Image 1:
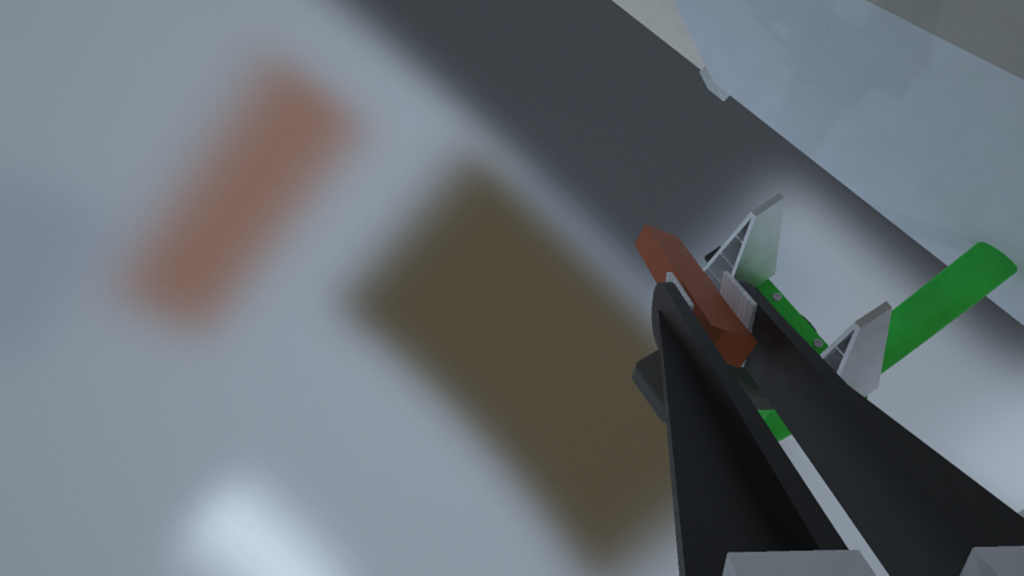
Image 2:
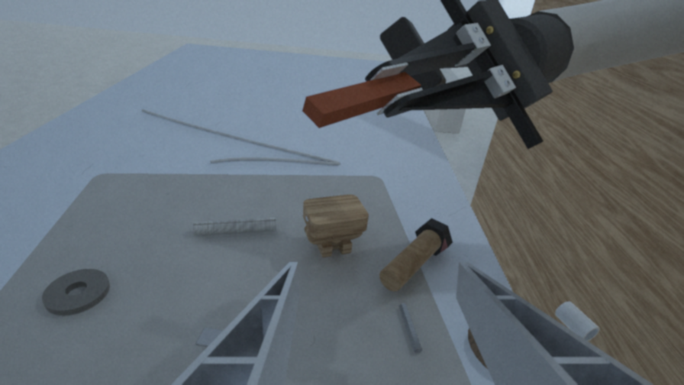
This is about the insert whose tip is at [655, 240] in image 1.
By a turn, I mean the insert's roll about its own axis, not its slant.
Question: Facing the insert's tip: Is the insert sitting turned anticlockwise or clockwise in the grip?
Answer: Anticlockwise
